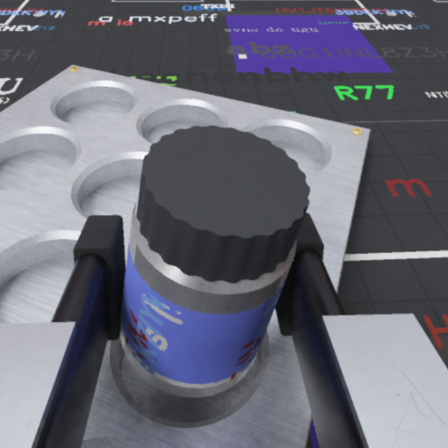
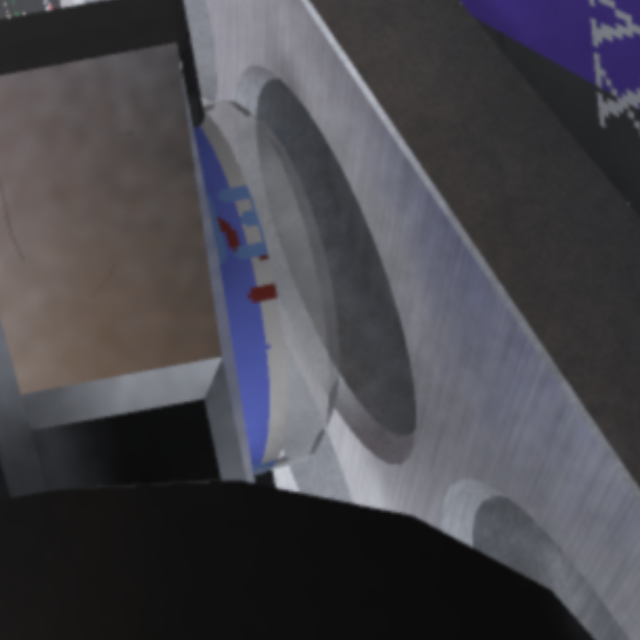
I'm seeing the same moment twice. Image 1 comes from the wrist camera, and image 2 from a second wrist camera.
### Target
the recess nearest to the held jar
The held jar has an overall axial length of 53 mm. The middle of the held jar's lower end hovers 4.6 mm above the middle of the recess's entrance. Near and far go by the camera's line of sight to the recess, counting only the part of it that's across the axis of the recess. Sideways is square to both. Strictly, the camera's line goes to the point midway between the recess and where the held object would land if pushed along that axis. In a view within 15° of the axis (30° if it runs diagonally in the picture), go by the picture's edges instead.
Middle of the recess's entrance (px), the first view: (190, 340)
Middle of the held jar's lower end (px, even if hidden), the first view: (190, 328)
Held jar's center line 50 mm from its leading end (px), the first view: (225, 183)
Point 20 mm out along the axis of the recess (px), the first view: (189, 292)
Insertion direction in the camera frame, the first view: [-0.02, 0.85, 0.53]
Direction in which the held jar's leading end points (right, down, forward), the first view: [-0.18, 0.84, 0.51]
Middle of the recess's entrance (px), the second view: (312, 256)
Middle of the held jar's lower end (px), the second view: (271, 268)
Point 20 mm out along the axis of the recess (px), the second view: (135, 321)
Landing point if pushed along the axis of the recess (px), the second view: (310, 254)
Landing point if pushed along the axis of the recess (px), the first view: (190, 338)

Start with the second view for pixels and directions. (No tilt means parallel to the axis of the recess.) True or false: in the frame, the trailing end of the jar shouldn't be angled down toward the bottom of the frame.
False

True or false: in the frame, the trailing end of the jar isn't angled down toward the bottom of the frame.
True

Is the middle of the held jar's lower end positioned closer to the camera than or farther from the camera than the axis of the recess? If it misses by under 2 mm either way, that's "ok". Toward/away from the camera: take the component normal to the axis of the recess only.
ok

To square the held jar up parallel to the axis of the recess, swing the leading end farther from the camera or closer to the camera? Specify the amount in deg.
Closer, 5 degrees

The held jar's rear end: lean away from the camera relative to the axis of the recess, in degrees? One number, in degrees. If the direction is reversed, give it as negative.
-5
